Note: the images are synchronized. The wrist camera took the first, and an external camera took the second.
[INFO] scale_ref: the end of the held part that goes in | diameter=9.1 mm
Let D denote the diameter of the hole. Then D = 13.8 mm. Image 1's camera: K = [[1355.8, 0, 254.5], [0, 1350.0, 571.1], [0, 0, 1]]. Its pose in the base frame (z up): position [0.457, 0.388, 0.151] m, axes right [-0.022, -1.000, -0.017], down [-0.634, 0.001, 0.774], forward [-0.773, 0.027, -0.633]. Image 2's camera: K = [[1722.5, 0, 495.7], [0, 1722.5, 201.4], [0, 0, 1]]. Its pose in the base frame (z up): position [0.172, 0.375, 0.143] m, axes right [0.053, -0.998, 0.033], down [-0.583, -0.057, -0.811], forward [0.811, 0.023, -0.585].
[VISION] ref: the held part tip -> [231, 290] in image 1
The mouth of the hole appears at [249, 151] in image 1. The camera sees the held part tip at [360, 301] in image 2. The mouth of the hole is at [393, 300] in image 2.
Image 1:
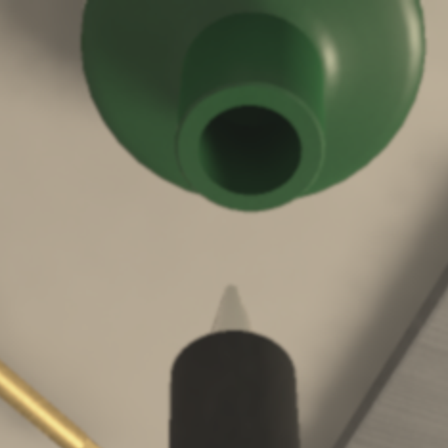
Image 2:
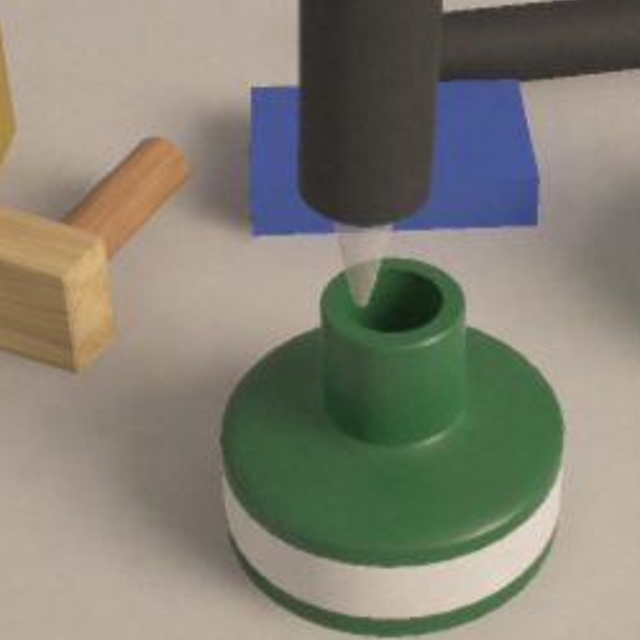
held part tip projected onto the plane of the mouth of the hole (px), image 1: [233, 239]
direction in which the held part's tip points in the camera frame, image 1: [-0.02, -0.77, 0.64]
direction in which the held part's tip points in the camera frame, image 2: [-0.07, 0.81, 0.58]
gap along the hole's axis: 11.2 mm

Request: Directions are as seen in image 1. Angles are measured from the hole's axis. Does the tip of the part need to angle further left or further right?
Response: Further right

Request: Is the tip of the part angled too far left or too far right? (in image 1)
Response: Too far left
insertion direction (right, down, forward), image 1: [0.02, -0.77, 0.63]
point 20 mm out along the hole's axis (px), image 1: [246, 244]

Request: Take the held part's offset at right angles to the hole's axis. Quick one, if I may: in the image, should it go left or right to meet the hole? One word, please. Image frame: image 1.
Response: right

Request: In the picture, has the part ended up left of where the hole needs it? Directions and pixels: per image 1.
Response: Yes
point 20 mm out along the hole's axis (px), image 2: [392, 180]

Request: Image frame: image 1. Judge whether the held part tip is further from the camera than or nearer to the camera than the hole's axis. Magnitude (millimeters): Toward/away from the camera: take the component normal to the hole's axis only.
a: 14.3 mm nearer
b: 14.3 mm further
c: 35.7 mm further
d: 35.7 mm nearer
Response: b
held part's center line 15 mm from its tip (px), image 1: [232, 364]
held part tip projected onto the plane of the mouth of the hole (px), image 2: [361, 368]

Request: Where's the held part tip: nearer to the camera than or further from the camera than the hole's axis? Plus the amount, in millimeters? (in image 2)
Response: nearer, 13.8 mm
